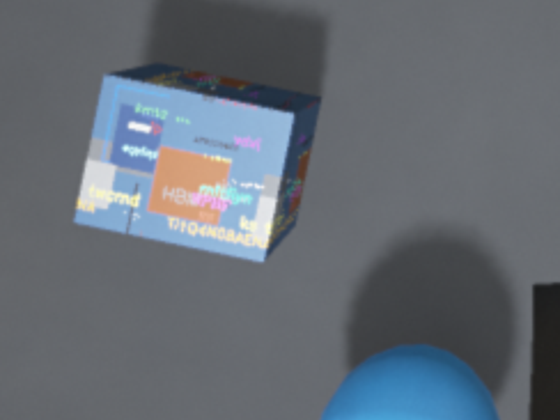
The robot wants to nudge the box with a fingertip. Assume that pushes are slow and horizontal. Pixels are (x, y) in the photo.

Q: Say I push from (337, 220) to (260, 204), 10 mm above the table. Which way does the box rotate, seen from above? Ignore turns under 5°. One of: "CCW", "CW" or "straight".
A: CW
